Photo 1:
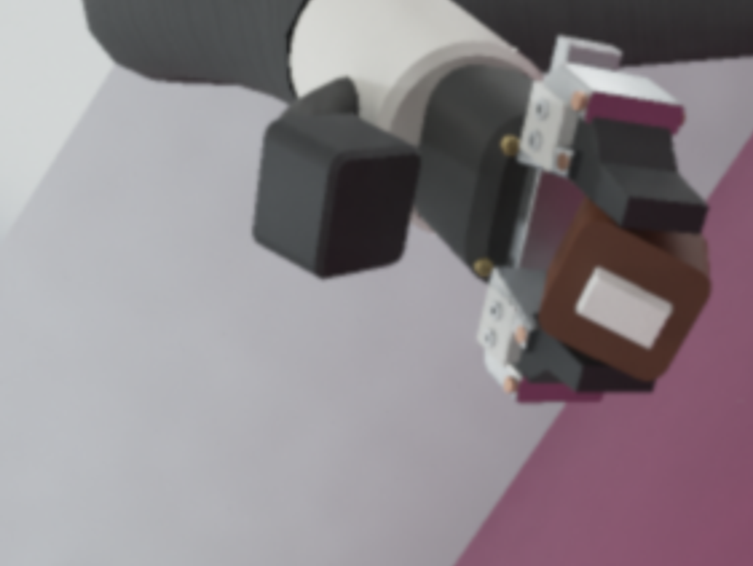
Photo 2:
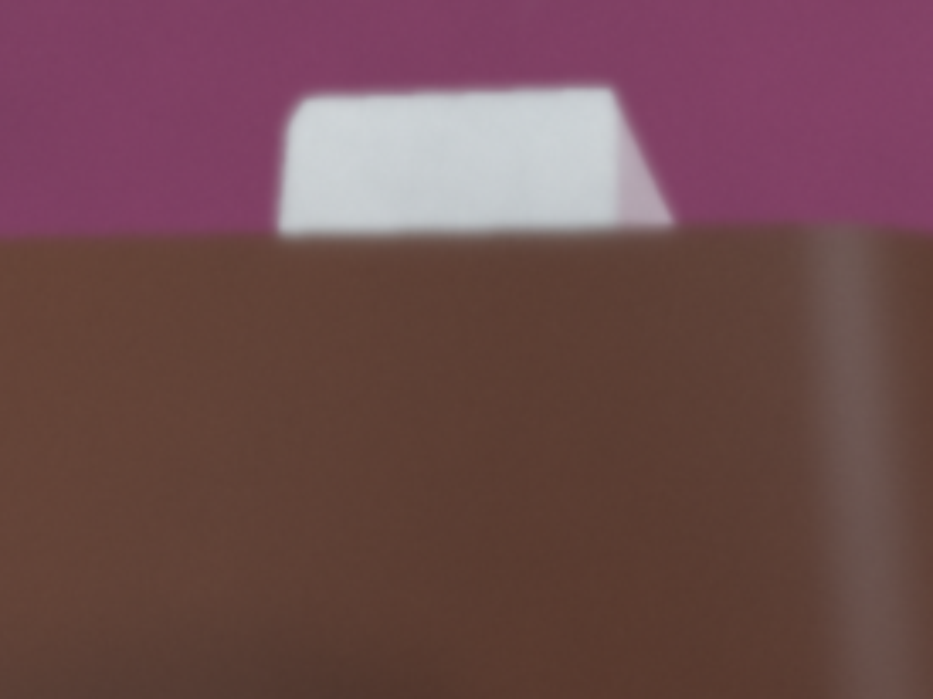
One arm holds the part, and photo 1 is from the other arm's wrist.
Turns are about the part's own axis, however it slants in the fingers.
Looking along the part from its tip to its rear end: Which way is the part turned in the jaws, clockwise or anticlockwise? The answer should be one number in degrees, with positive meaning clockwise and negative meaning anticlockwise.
11.9
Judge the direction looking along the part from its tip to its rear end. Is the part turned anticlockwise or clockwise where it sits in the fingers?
Clockwise
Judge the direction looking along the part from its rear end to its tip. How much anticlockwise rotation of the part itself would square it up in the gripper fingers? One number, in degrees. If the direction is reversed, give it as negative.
-11.9
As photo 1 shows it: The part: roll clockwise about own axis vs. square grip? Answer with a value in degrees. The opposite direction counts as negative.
11.9
